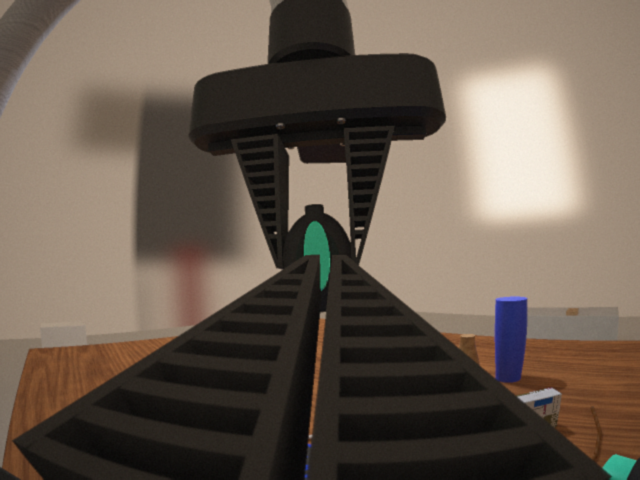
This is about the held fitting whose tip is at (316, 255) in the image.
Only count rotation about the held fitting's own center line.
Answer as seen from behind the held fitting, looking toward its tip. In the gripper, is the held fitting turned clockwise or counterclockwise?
Clockwise
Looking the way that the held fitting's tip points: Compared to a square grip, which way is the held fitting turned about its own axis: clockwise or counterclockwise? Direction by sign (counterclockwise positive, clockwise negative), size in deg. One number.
-2
